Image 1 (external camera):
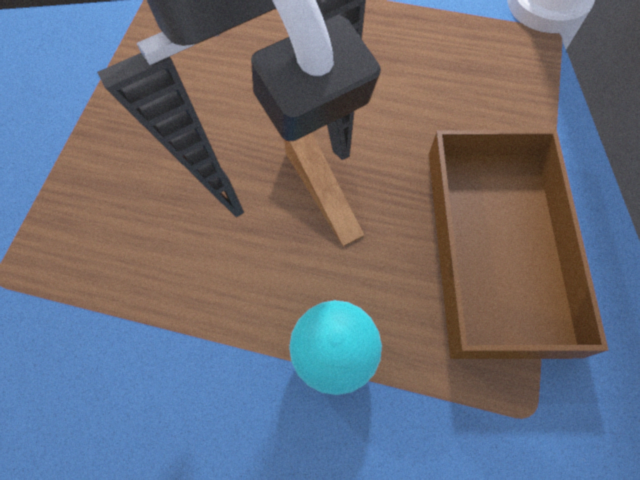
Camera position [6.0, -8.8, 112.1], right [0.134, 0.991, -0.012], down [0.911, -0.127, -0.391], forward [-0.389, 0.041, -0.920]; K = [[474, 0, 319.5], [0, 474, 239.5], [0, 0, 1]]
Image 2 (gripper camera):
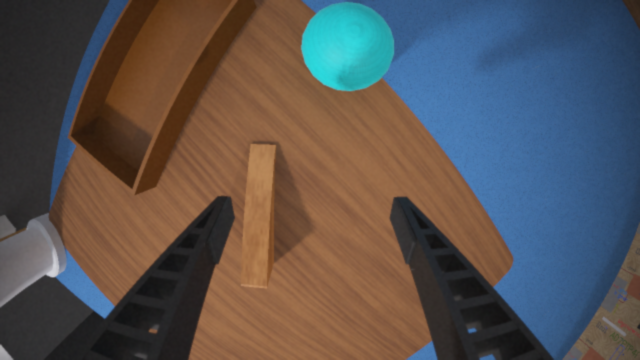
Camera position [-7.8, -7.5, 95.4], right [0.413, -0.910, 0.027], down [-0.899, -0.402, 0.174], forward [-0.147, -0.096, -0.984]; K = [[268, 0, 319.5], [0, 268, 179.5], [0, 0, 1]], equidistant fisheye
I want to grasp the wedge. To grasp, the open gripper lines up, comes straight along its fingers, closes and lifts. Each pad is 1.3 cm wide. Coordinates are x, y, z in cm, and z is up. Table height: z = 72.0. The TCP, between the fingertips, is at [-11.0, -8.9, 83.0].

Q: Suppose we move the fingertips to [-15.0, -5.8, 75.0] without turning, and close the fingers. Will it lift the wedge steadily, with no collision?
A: No

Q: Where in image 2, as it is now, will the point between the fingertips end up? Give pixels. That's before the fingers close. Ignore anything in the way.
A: [256, 208]

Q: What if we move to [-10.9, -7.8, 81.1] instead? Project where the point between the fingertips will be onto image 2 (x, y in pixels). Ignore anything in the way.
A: [293, 188]

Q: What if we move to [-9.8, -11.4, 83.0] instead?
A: [368, 205]

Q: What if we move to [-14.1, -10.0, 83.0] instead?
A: [306, 267]

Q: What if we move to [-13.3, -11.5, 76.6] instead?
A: [331, 224]

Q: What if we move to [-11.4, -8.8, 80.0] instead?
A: [307, 198]

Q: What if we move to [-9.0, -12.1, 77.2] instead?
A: [365, 177]

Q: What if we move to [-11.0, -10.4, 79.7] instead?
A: [334, 202]

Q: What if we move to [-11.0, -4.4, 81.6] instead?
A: [233, 166]
